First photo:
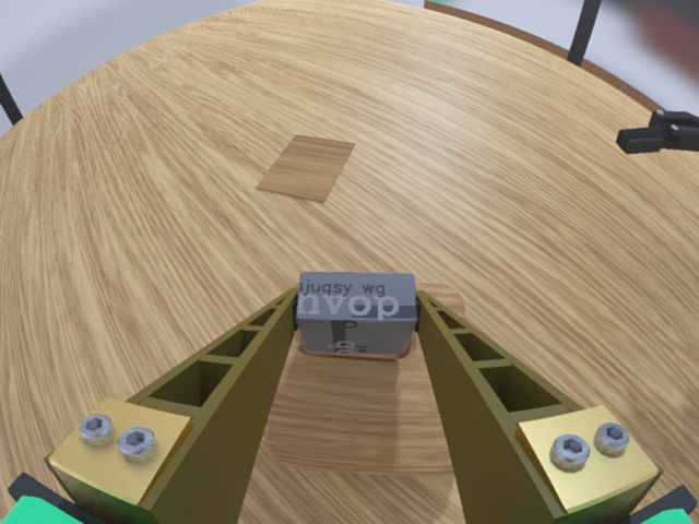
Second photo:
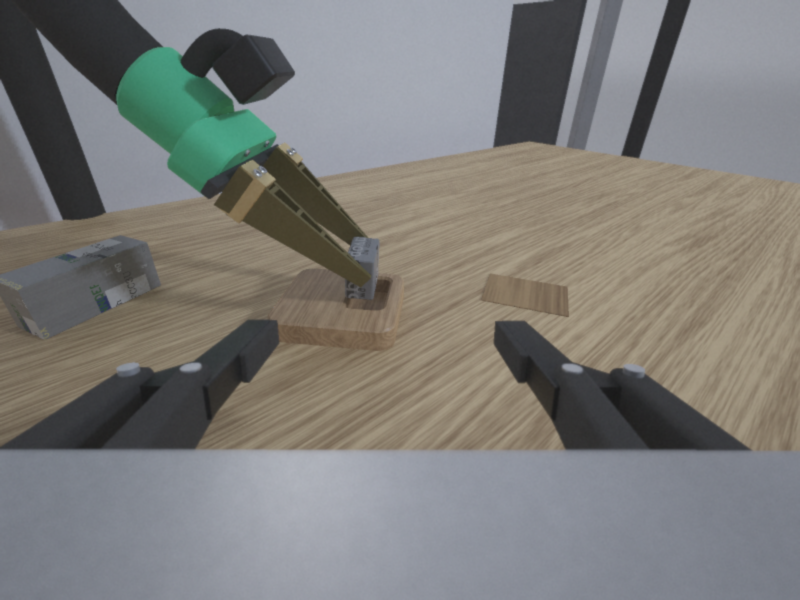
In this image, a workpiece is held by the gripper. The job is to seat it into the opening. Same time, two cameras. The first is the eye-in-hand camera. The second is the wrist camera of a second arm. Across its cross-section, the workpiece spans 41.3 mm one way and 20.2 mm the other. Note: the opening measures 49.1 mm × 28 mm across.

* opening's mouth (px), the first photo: (356,325)
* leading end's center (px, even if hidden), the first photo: (355,331)
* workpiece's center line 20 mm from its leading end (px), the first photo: (356,309)
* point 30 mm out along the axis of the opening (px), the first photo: (357,293)
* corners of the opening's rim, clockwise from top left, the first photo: (306,293), (411,300), (411,358), (297,350)
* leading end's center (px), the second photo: (362,285)
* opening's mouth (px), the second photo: (369,291)
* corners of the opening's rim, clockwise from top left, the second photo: (357,275), (391,278), (382,309), (343,306)
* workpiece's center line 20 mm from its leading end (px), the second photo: (362,261)
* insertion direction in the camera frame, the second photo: [-0.02, 0.86, 0.51]
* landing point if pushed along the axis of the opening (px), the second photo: (362,290)
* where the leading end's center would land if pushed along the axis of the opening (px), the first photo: (355,335)
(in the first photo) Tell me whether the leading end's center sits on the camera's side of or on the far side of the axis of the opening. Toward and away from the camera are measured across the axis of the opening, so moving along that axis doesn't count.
camera's side
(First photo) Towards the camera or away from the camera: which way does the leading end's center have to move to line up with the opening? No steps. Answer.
away
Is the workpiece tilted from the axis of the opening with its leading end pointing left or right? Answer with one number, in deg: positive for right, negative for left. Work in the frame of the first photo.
-0.7
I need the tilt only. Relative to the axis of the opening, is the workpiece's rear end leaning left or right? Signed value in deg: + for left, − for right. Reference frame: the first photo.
-0.7
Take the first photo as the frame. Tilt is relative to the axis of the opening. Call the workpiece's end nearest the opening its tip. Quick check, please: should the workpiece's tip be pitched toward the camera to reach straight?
No
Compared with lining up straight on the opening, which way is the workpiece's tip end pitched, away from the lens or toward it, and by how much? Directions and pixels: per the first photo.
Toward the lens, 2.0°
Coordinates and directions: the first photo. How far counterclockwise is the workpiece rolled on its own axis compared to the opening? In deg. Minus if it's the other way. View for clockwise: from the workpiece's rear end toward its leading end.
3.4
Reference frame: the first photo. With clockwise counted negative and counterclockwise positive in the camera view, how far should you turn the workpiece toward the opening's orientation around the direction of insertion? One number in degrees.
-3.4°
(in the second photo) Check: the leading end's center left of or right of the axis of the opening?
left
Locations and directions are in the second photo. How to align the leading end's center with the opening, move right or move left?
right
